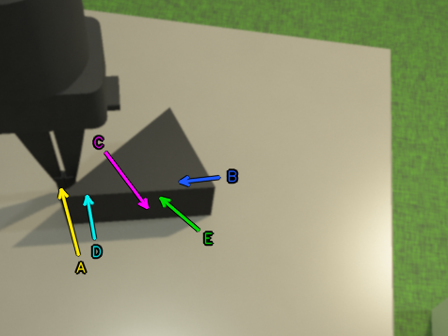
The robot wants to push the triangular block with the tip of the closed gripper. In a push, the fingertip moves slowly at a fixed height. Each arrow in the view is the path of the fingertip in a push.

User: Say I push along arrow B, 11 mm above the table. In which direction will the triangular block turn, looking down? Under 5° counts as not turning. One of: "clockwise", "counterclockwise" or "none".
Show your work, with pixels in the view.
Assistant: The push goes from (218, 177) to (180, 181).
In the view, it goes mostly left.
The center of mass is at (149, 177). Projected to the push's height, it's at (150, 184).
The push's line passes through the center of mass.
Pushing left, through the center of mass, slides it with almost no turn.
Answer: none
